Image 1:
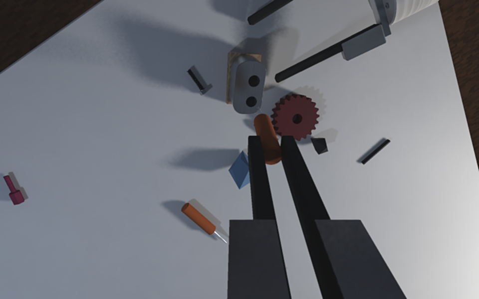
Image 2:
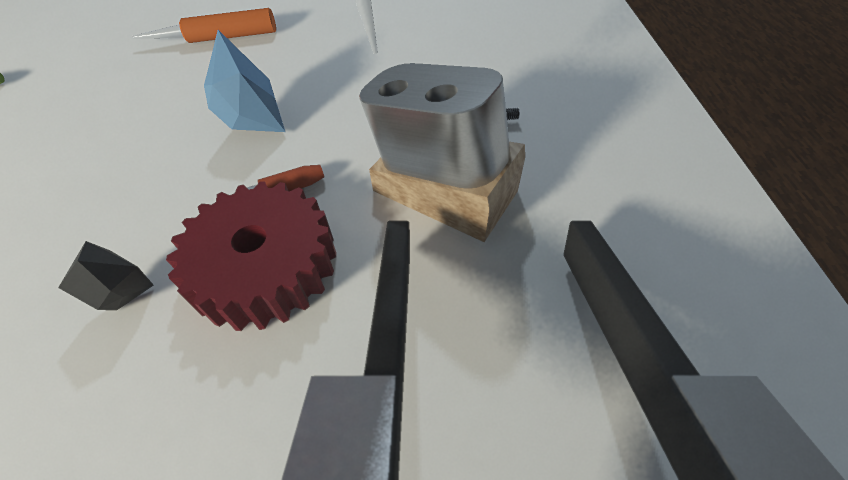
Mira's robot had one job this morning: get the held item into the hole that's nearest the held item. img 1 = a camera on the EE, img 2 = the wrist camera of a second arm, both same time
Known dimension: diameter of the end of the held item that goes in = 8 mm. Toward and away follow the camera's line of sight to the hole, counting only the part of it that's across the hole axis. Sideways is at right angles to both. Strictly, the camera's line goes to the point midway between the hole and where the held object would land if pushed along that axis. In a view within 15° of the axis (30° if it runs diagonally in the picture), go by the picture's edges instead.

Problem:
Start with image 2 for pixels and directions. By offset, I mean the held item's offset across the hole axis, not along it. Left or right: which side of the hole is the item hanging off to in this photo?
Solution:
left

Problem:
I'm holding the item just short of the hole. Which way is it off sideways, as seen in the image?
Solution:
Left.

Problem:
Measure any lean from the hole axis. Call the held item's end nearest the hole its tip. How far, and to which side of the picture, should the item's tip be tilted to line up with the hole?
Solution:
4° to the right

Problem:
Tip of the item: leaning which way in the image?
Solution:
Left

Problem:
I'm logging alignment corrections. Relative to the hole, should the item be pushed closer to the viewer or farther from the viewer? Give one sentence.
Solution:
It should be pushed farther from the viewer.

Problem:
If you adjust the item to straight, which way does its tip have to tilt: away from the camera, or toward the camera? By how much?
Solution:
Away from the camera, 5 degrees

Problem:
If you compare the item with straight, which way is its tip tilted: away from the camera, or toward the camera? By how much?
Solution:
Toward the camera, 5 degrees

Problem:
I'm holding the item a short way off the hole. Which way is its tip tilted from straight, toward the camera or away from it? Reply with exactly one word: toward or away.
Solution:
toward
